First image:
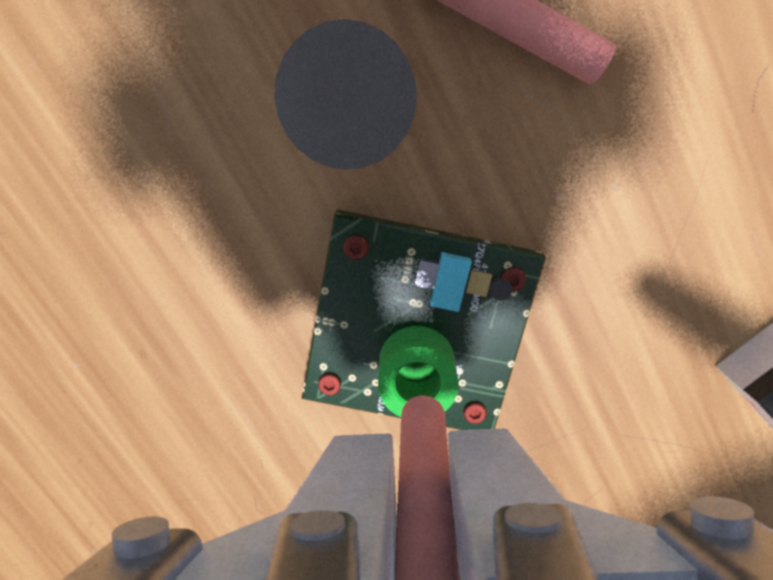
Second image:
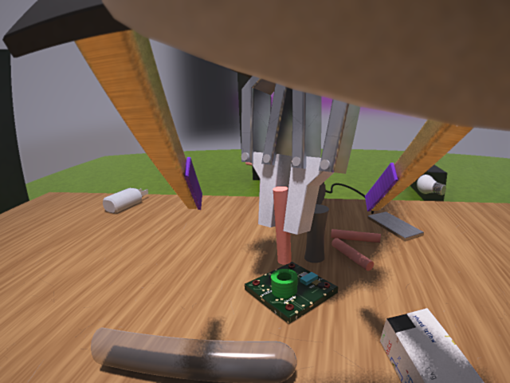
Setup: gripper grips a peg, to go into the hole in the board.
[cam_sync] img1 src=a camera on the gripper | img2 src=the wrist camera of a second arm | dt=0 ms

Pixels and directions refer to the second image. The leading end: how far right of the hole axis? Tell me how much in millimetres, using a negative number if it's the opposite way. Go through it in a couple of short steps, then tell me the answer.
Leading end at [284, 260], hole at [284, 276]
Gap along the axis ≈ 11.0 mm
Pushed straight in, it lands at [284, 276]
Its miss has a component of 0.4 px right
Scale that way ≈ 1.7 px/mm
Offset = 0.4 / 1.7 = 0.2 mm
Final answer: 0.2
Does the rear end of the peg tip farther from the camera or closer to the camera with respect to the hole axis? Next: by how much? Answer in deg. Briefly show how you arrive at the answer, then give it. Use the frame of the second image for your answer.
Leading end at [284, 260]
30 mm back along its center line: [281, 212]
If it were straight, that would be at [283, 211]
The difference has a component of 0.4 px closer to the camera
At about 0.7 px/mm, that's 0.4 / 0.7 = 0.6 mm
Its rear end leans asin(0.6 / 30) = 1° that way, so its leading end points farther from the camera
Final answer: Closer, 1°
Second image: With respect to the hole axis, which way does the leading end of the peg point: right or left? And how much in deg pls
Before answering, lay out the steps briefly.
Leading end at [284, 260]
30 mm back along its center line: [281, 212]
If it were straight, that would be at [283, 211]
The difference has a component of 2.1 px left
At about 1.9 px/mm, that's 2.1 / 1.9 = 1.1 mm
Its rear end leans asin(1.1 / 30) = 2° that way, so its leading end points right
Final answer: Right, 2°
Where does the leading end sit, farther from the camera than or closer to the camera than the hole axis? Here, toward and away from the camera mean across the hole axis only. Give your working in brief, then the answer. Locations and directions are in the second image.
The second image: leading end at [284, 260], hole at [284, 276]
The first image: leading end at [423, 415], hole at [418, 384]
Let g be the gap along the axis, d the offset away from the second image's camera, and s the offset to the right in the second image
s ≈ 0.2 mm
In the second image it looks 8.7 mm out along the axis: 0.83 g + 0.56 d = 8.7
In the first image it looks 5.4 mm out along the axis: 0.45 g - 0.74 d - 0.49 s = 5.4
Solving: g = 11.0 mm, d = -0.7 mm
Final answer: Closer
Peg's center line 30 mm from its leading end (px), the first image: [425, 540]
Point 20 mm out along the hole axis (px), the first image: [421, 441]
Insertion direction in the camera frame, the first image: [0.03, -0.32, 0.95]
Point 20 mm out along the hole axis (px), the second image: [284, 246]
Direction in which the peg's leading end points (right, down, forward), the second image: [0.09, 0.94, 0.33]
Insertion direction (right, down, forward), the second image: [0.05, 0.95, 0.32]
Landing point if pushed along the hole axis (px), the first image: [421, 386]
